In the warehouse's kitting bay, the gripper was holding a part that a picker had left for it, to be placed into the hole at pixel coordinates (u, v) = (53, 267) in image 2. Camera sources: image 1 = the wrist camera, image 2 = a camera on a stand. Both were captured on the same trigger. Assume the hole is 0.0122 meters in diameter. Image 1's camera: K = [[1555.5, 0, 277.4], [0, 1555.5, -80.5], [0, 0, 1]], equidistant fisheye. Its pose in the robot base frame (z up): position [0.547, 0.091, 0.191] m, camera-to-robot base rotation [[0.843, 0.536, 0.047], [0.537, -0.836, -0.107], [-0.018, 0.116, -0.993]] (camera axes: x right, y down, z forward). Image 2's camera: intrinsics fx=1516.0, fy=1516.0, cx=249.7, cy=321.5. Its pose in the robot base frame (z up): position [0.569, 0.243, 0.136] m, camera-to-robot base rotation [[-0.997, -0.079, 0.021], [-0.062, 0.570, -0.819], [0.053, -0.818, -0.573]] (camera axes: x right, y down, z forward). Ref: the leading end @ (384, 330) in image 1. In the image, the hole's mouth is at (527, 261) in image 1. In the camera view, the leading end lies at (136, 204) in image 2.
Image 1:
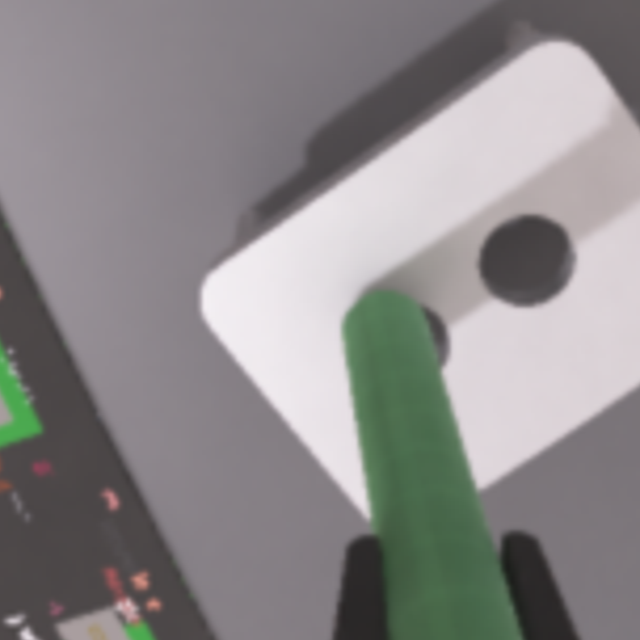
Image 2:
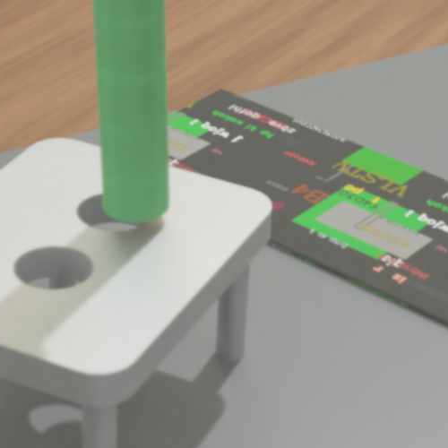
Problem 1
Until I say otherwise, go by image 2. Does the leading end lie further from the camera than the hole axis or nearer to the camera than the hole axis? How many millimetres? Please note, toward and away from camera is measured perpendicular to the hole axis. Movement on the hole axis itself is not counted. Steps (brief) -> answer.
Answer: Image 2: leading end at (136, 204), hole at (53, 267)
Image 1: leading end at (384, 330), hole at (527, 261)
Let g be the gap along the axis, d the offset away from image 2's camera, and s the offset to the right in image 2
s ≈ 12.8 mm
In image 2 it looks 9.6 mm out along the axis: 0.84 g + 0.55 d - 0.02 s = 9.6
In image 1 it looks -19.3 mm across the axis (right is positive): -0.74 d - 0.68 s = -19.3
Solving: g = 2.4 mm, d = 14.3 mm
Final answer: 14.3 mm further
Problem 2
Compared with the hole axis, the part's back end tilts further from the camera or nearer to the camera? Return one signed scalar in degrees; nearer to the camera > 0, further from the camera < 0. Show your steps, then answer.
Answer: If it were straight, the part would be seen about 59° from end-on
It's seen about 59° from end-on
Its back end leans 59 - 59 = 0°
Final answer: 0
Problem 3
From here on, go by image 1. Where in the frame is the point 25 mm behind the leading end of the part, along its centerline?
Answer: (404, 418)
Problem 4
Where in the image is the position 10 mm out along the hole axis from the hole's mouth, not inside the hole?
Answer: (539, 289)
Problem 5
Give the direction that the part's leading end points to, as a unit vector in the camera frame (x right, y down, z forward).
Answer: [-0.02, -0.13, 0.99]
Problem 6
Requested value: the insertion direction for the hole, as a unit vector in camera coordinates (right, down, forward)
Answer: [0.02, -0.12, 0.99]
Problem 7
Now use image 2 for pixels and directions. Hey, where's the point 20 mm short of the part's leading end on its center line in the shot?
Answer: (132, 90)
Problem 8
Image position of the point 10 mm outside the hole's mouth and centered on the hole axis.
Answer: (51, 210)
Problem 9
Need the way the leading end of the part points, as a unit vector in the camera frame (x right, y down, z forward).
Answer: [-0.01, 0.82, 0.58]
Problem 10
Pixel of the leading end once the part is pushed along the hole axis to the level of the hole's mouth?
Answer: (136, 217)
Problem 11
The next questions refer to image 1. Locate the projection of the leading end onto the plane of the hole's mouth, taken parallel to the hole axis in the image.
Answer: (383, 323)
